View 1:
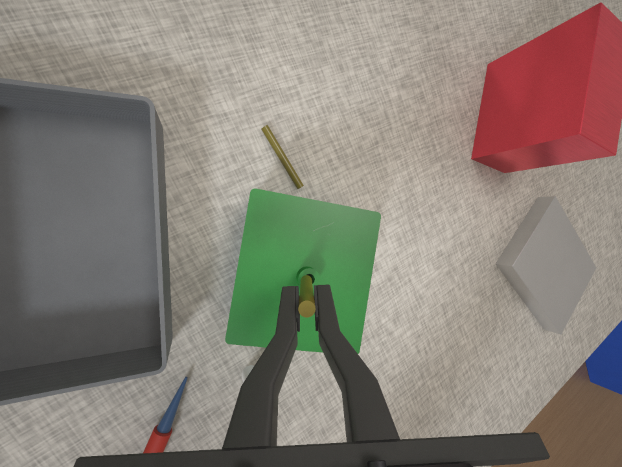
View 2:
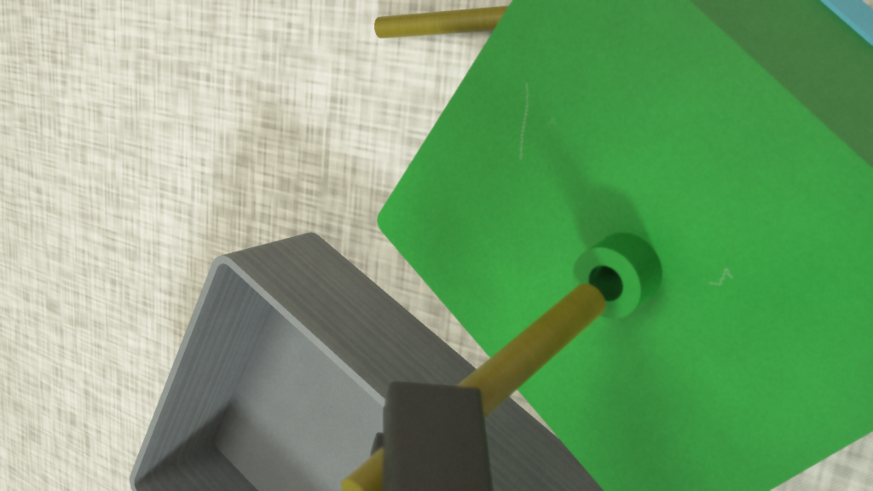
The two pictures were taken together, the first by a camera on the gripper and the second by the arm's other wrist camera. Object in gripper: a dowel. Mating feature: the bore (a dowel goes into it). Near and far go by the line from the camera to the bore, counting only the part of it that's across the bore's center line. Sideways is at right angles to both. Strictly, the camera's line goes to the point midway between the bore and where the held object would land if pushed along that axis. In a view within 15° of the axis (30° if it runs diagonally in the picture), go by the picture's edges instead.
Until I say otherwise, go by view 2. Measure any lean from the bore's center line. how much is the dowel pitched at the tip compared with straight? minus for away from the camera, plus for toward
+9°

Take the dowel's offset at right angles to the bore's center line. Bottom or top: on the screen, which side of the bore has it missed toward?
bottom

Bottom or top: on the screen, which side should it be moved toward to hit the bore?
top

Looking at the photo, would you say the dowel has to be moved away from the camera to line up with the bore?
No

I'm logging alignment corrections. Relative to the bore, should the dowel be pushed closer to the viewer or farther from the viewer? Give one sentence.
It should be pushed closer to the viewer.

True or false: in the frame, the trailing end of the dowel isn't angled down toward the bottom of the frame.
False

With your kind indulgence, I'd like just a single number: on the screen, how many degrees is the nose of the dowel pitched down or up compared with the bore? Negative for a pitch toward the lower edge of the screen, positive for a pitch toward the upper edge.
+3°
